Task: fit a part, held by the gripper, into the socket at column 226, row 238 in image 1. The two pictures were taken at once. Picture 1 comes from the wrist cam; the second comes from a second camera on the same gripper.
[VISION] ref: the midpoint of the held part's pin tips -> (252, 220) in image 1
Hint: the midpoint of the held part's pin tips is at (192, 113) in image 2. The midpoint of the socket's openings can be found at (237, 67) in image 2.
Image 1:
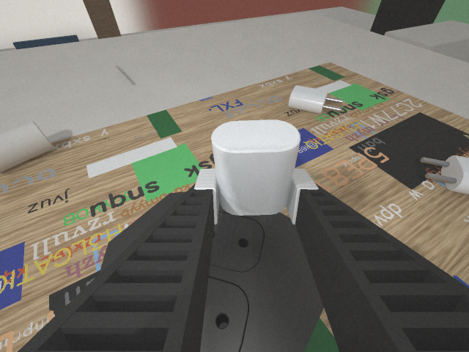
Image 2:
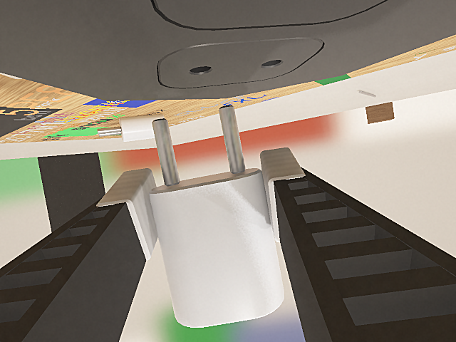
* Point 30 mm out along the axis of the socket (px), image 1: (223, 206)
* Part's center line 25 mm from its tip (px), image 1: (253, 190)
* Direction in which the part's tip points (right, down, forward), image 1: [0.04, 0.70, 0.71]
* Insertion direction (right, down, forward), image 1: [0.01, 0.68, 0.73]
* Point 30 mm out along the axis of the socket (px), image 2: (255, 182)
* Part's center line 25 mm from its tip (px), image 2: (209, 200)
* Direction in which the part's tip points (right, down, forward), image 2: [-0.19, -0.98, -0.06]
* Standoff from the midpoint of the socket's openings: 8.6 mm
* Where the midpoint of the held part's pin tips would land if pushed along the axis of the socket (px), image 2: (187, 82)
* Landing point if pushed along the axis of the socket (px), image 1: (251, 229)

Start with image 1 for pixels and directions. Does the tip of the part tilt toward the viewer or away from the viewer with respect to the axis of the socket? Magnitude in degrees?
Toward, 1°

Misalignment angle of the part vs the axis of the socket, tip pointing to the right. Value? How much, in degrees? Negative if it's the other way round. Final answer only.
+1

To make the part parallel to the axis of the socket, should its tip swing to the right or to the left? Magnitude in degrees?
Left, 1°

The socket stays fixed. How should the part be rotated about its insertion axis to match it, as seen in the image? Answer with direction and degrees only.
clockwise 16 degrees

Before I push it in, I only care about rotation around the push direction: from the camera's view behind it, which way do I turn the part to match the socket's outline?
Clockwise

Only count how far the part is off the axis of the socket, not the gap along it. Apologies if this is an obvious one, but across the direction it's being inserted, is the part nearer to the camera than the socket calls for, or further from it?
further

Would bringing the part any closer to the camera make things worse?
No

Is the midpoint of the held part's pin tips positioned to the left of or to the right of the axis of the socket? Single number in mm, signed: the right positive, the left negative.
+14.1

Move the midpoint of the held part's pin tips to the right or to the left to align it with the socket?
Left

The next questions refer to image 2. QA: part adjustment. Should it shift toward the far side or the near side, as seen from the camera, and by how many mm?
Near side, 6.5 mm
